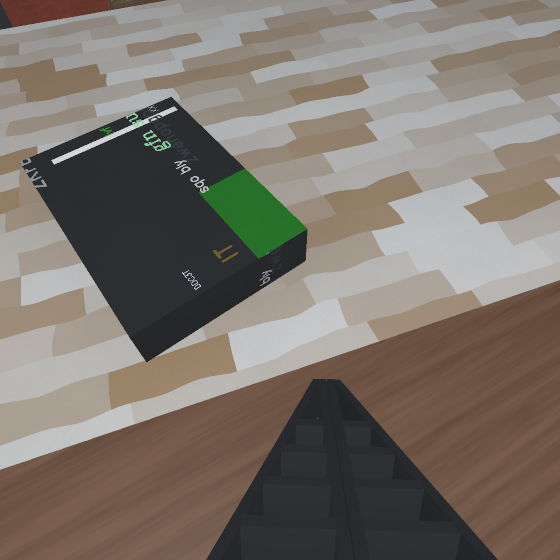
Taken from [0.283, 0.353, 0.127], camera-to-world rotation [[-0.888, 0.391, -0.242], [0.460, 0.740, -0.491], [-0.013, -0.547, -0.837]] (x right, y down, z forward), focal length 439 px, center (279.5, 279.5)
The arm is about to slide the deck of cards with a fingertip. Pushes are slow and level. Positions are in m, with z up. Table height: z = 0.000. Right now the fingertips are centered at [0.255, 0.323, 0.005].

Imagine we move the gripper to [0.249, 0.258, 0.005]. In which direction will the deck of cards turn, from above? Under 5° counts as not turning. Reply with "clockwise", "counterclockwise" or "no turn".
counterclockwise

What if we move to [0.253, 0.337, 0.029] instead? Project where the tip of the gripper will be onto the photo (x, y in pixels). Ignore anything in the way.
[373, 413]

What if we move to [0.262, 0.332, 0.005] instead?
[320, 438]
